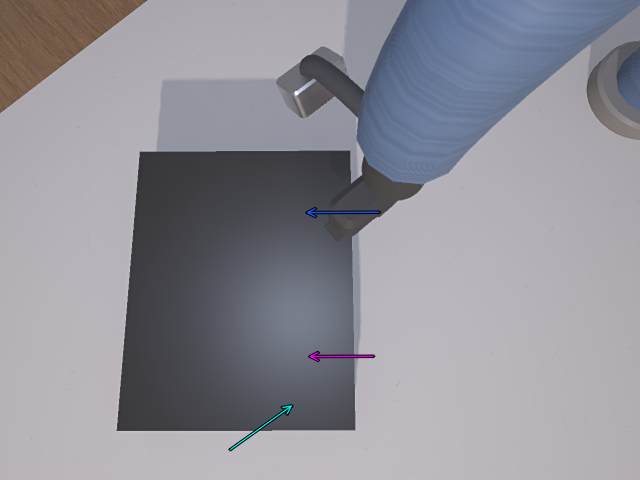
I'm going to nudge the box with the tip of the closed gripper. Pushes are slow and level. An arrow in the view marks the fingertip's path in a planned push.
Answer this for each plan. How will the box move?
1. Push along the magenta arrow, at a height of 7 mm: It slides, and turns clockwise by about 15° (seen from above).
